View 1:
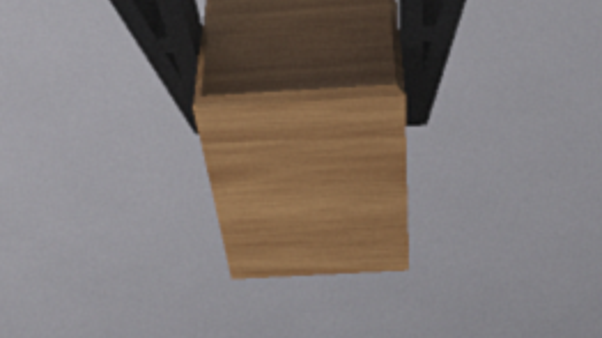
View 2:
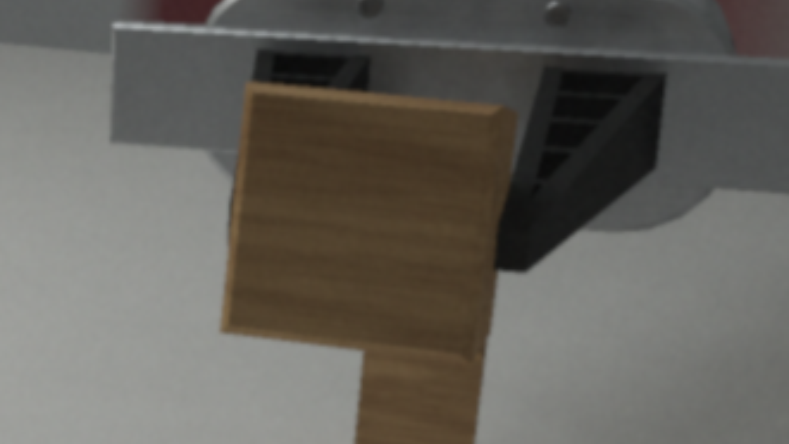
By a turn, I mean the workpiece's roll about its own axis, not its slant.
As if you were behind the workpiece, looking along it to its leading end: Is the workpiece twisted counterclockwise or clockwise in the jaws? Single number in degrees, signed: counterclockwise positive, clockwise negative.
+2
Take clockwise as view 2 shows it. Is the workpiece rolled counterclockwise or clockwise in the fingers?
clockwise
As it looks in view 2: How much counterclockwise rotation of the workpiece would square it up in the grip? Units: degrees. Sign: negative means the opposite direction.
+2
